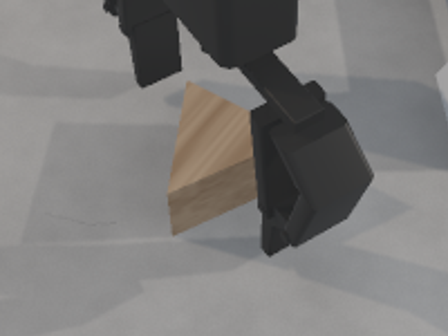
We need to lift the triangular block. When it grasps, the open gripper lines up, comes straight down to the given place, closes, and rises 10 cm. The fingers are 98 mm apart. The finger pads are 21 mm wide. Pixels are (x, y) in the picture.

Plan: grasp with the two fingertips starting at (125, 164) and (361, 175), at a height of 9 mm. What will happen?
It's held firmly, and lifts cleanly.
